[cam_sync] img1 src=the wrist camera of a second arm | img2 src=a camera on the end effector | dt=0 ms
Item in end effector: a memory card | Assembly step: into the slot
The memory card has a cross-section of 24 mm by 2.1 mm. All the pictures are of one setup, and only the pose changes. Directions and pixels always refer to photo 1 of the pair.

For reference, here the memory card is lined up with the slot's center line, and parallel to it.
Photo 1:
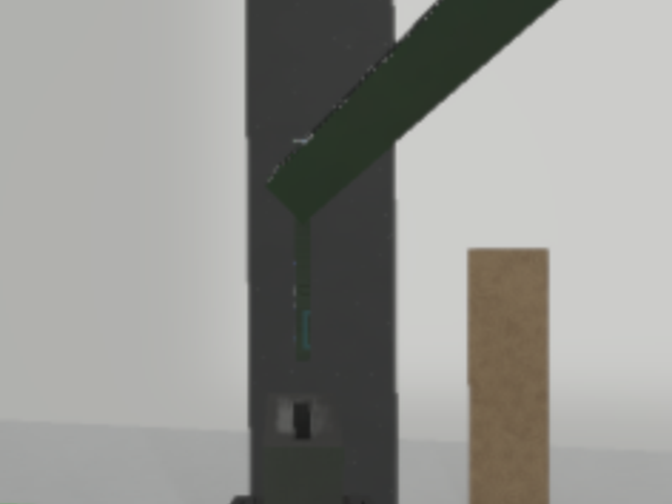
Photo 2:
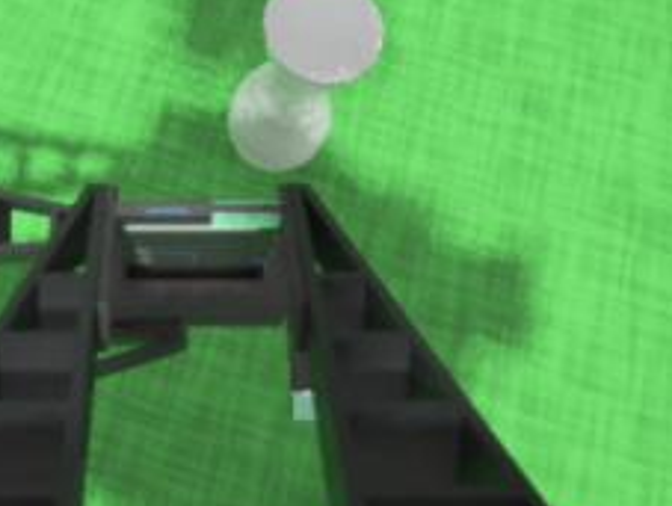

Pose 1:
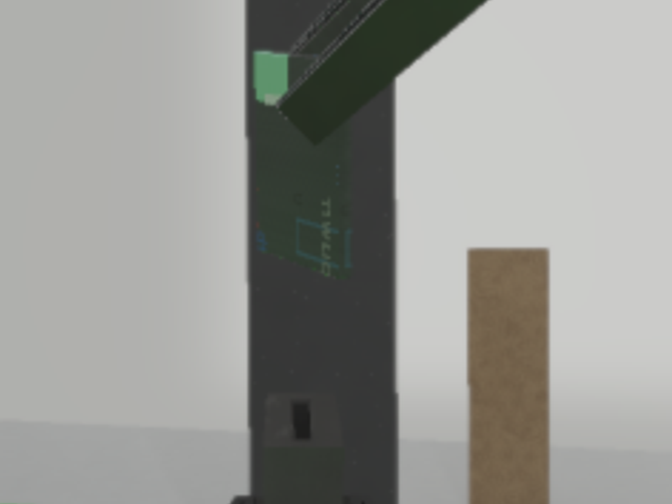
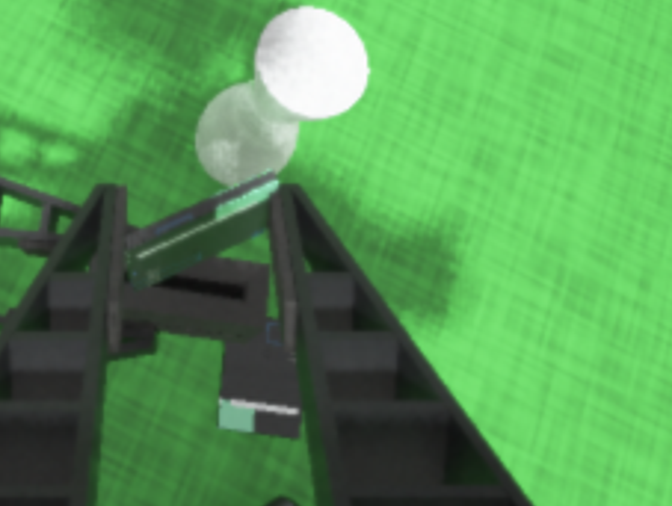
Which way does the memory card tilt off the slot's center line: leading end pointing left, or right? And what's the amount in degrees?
Right, 0.2°
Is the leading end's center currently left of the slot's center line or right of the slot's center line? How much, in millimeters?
0.0 mm
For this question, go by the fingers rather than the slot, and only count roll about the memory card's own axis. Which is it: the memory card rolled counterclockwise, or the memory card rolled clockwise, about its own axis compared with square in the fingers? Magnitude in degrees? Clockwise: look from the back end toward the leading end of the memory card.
Counterclockwise, 24.5°
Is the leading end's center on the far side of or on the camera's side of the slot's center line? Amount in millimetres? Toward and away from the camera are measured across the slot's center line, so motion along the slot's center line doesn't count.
Far side, 0.1 mm
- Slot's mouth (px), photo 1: (302, 417)
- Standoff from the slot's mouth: 24.6 mm

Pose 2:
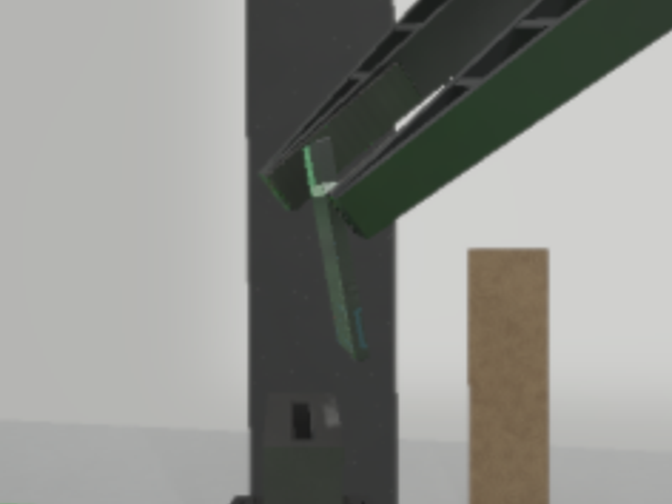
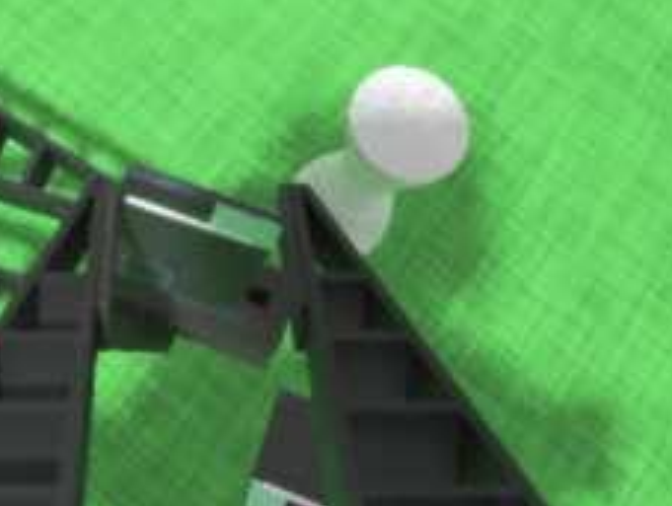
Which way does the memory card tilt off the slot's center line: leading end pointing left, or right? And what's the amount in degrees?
Right, 10.3°
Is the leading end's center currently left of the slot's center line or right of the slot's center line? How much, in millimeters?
Right, 7.9 mm
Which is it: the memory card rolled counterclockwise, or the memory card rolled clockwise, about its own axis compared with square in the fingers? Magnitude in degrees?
Clockwise, 16.0°
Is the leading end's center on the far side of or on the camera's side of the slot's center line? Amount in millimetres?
Camera's side, 4.2 mm
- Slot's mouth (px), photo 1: (302, 417)
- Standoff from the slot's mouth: 11.7 mm

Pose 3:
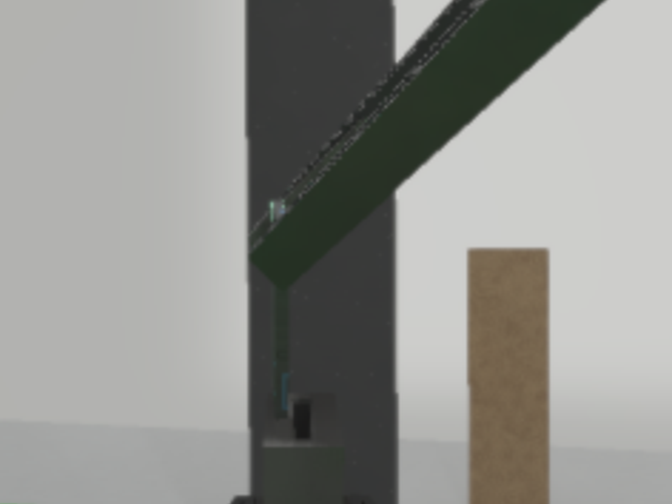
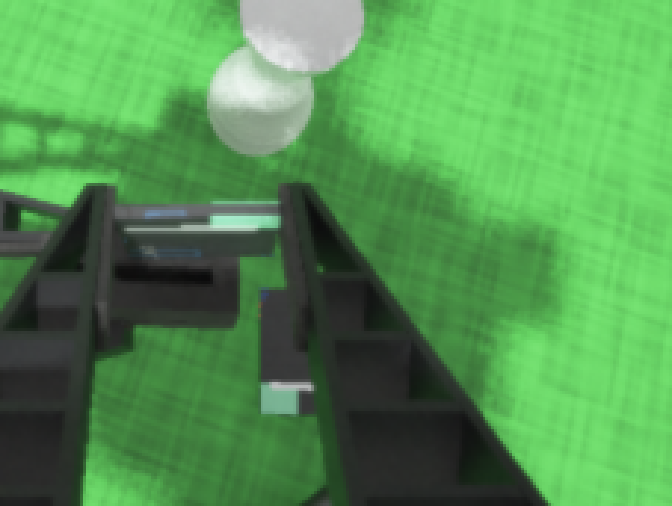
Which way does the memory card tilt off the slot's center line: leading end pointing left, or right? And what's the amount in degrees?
Left, 0.1°
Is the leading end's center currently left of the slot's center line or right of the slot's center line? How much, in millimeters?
Left, 3.6 mm
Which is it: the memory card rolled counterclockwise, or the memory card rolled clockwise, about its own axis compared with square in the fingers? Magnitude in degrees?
0.0°
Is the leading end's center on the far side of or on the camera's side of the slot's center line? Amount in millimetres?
Far side, 10.2 mm
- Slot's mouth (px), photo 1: (302, 417)
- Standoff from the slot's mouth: 0.6 mm

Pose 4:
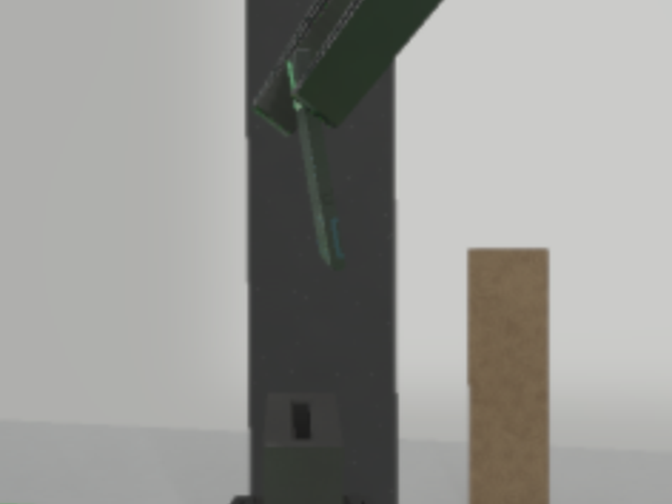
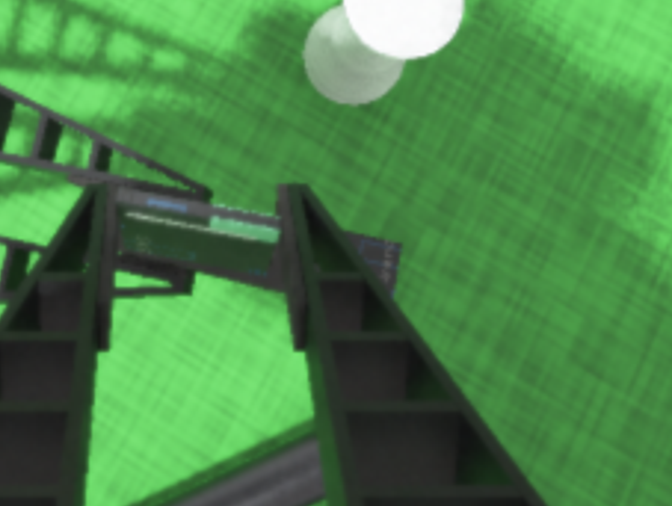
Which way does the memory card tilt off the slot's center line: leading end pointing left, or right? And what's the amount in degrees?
Right, 9.6°
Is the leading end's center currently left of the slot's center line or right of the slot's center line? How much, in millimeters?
Right, 4.7 mm
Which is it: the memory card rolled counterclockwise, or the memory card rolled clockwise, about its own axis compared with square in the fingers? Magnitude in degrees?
Clockwise, 10.9°
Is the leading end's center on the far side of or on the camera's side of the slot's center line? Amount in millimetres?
Camera's side, 0.1 mm
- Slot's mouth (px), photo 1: (302, 417)
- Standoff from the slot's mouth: 24.9 mm
